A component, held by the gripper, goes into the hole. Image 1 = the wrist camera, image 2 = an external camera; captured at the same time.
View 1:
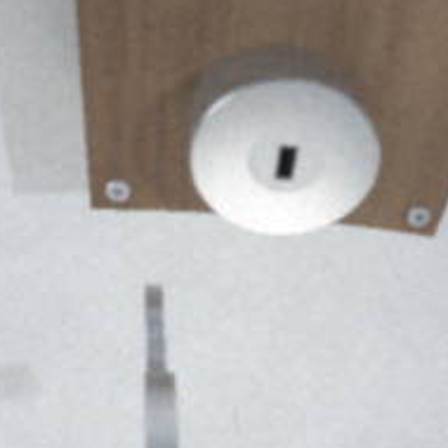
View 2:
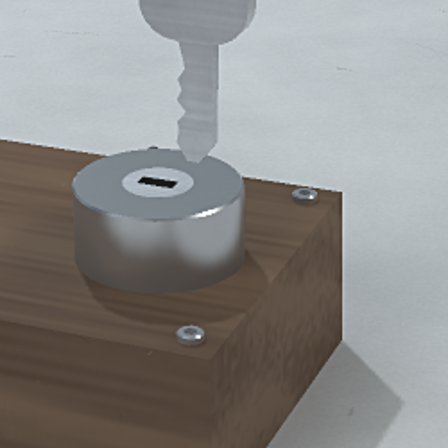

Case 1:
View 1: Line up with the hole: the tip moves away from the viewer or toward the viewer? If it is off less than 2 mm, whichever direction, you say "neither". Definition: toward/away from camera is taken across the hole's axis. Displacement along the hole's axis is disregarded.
toward
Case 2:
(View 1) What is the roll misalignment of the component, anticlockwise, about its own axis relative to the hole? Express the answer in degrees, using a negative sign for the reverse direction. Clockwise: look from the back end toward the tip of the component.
0
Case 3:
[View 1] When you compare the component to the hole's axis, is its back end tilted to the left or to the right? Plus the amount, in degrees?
right, 3 degrees
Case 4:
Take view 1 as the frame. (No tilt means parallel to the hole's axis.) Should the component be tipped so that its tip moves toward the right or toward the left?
Its tip should move toward the right.
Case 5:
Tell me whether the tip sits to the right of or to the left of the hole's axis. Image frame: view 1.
left
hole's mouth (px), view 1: [286, 163]
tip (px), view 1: [152, 288]
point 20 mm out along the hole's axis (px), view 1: [304, 242]
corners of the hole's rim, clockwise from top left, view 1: [279, 144], [298, 146], [292, 180], [274, 179]
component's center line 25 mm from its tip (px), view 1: [158, 421]
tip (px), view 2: [196, 159]
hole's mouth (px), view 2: [157, 182]
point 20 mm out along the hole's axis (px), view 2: [155, 76]
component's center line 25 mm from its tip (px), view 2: [196, 13]
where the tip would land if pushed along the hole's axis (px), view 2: [197, 243]
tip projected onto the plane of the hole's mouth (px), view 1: [154, 228]
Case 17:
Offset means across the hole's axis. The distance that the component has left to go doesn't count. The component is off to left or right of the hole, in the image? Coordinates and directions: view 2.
Right
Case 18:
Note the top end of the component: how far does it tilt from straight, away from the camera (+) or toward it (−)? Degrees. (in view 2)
3°
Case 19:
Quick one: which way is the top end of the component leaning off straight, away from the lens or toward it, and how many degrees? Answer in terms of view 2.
Away from the lens, 3°
